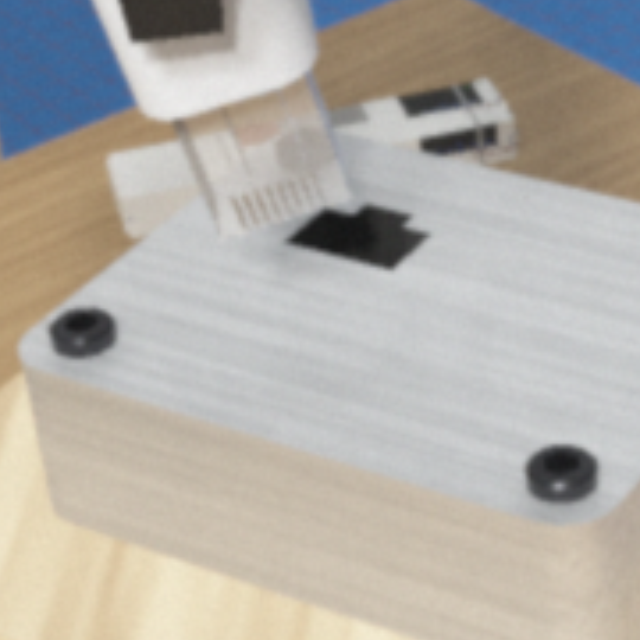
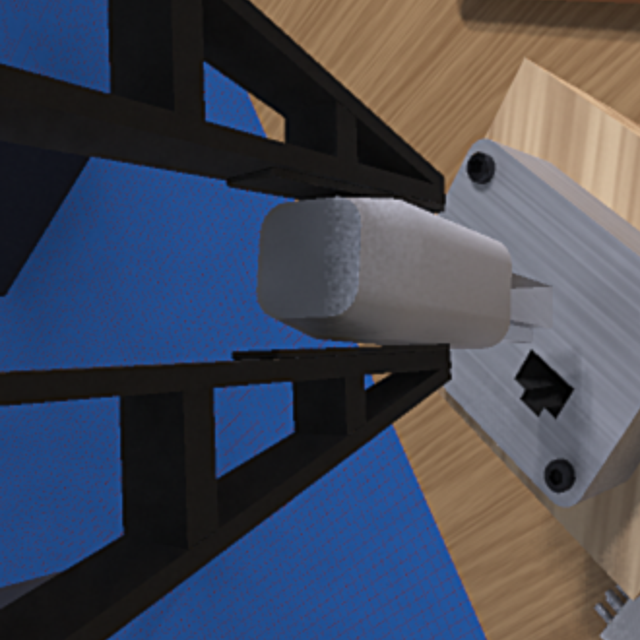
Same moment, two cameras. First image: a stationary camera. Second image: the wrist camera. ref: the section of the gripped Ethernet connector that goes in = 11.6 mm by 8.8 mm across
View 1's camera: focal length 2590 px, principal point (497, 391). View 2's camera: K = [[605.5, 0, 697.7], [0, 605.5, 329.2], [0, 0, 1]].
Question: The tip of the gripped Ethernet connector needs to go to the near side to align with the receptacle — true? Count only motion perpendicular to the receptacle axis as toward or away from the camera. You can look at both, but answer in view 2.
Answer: No
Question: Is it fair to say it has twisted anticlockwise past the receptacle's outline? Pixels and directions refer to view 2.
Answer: Yes
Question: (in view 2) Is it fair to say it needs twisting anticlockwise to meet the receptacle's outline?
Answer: No
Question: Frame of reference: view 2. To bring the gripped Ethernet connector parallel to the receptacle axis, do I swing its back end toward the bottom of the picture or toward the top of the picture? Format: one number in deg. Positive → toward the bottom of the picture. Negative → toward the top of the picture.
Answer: +5
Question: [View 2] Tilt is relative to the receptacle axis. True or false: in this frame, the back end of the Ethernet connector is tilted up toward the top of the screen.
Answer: True
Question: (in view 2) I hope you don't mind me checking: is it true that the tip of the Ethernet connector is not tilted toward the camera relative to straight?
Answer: Yes
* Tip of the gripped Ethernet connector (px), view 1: (283, 198)
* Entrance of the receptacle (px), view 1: (357, 238)
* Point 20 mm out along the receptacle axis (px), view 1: (335, 45)
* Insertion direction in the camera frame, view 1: [0.07, 0.82, 0.57]
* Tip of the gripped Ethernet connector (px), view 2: (520, 308)
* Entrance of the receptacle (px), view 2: (543, 383)
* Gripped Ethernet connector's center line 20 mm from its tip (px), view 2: (439, 289)
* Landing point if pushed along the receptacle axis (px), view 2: (569, 310)
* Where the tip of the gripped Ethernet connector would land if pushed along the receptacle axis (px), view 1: (300, 323)
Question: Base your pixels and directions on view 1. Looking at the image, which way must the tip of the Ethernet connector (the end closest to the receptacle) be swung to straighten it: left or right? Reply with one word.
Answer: left
